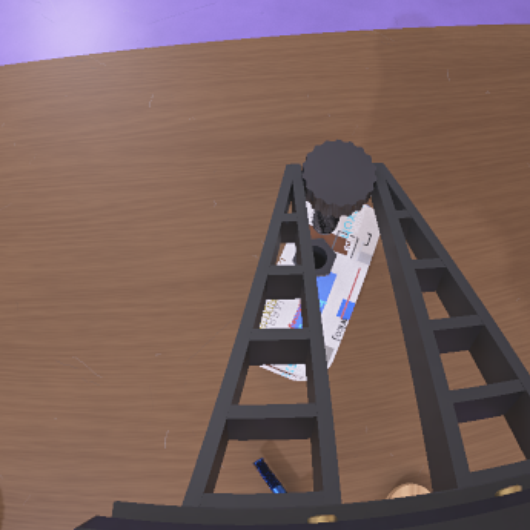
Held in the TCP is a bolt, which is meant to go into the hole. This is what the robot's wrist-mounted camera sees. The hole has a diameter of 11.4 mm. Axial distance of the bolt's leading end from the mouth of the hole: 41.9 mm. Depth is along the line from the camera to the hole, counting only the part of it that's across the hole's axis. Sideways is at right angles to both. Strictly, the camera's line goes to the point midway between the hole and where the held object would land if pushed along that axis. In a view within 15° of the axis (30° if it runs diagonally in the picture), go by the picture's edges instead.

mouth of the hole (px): x=314, y=257
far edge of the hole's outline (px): x=319, y=246
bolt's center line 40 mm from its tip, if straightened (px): x=341, y=178
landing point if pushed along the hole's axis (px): x=311, y=255
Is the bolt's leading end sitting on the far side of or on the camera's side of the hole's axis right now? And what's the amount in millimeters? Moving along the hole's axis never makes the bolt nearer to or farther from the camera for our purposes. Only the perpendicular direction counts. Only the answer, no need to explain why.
far side, 0.3 mm
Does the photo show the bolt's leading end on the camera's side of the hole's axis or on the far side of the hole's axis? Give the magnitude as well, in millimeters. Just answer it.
far side, 0.3 mm
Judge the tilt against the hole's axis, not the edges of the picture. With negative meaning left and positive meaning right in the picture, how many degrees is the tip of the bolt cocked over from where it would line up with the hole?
2°
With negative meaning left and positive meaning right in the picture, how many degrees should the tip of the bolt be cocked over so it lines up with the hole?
-2°
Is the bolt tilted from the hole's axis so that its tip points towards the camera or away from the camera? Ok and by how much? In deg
towards, 2°
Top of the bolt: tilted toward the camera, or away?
Away
